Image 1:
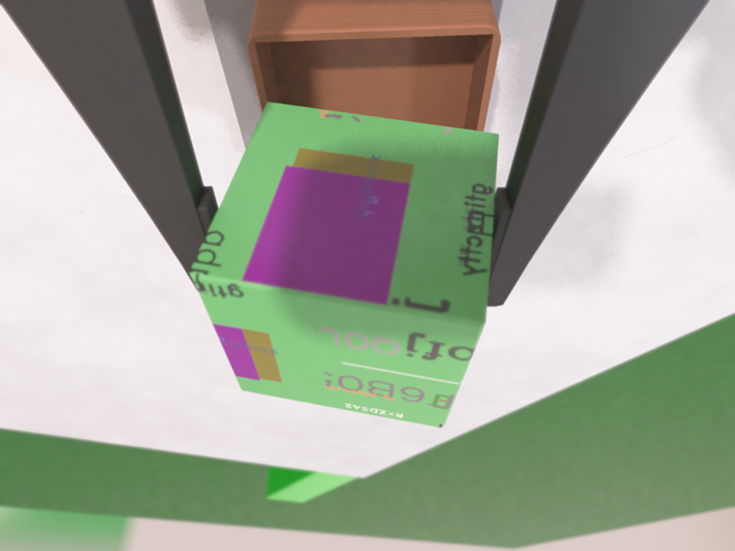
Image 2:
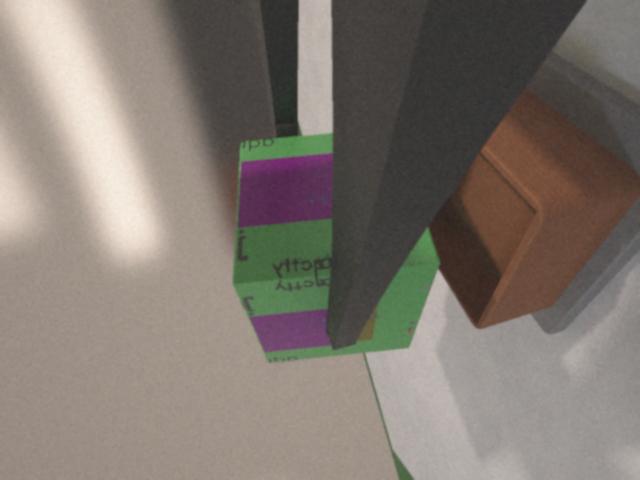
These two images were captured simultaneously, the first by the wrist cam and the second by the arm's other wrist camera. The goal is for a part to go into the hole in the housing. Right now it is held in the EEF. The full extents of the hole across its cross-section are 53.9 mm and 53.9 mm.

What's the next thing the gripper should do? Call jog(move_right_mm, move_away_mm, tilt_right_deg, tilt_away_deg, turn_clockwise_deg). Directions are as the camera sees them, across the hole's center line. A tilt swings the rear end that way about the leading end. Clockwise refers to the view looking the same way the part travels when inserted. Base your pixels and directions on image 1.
jog(0.1, -7.9, 11, 1, -3)
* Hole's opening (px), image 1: [375, 131]
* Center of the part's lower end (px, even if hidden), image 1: [377, 196]
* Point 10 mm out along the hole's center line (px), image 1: [376, 158]
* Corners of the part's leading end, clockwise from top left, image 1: [271, 102], [495, 133], [459, 267], [292, 241]
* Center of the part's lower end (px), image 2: [403, 241]
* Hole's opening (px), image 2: [451, 213]
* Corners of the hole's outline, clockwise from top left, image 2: [425, 93], [537, 211], [475, 326], [406, 214]
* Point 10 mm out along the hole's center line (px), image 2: [422, 221]
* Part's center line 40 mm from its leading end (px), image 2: [281, 253]
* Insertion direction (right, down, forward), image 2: [0.96, -0.26, 0.13]
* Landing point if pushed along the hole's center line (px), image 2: [446, 229]
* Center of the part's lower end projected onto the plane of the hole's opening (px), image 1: [376, 154]
